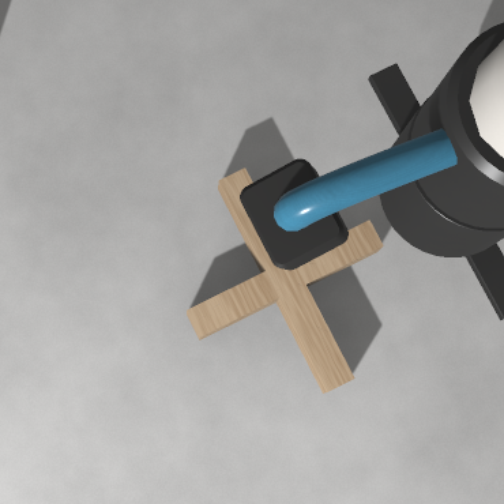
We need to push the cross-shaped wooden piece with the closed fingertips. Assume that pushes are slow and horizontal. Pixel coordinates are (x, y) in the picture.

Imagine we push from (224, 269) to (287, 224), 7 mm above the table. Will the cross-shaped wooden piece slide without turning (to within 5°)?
No
